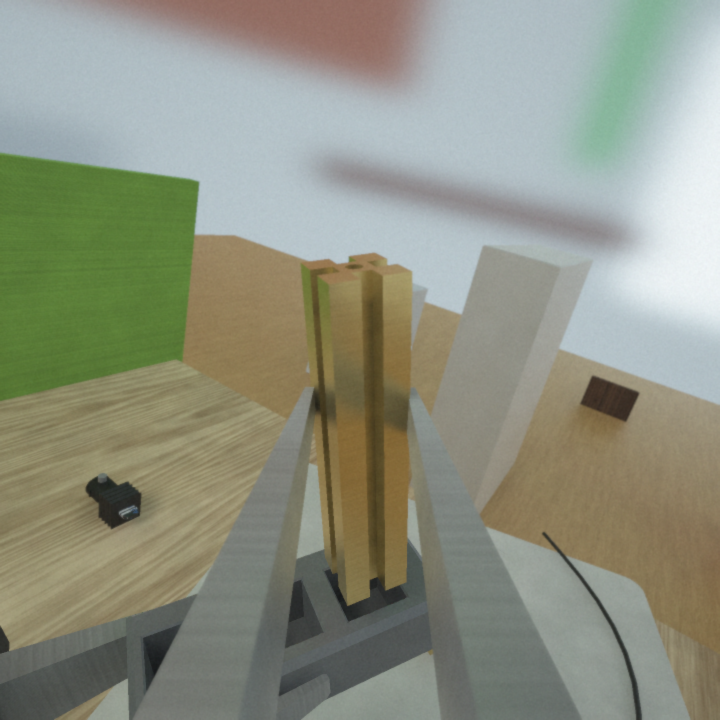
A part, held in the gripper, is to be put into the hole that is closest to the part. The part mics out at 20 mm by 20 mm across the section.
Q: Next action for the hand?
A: Move the part 5.2 mm away from the camera. Then guide it straight in.

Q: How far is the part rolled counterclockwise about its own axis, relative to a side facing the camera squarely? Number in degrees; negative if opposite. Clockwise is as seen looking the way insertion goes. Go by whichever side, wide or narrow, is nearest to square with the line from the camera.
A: 22

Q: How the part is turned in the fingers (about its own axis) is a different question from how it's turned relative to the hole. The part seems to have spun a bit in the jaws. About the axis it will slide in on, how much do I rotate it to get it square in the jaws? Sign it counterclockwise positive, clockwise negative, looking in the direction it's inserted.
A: -24°

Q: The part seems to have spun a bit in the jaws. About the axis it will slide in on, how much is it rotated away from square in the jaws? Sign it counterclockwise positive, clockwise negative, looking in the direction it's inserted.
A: 24°
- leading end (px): (364, 569)
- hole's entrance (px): (364, 582)
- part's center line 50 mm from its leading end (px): (360, 442)
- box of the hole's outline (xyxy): [324, 550, 407, 620]
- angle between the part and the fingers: 90°

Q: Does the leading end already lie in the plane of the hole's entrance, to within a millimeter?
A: no
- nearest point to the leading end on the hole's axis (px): (364, 556)
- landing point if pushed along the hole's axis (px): (364, 595)
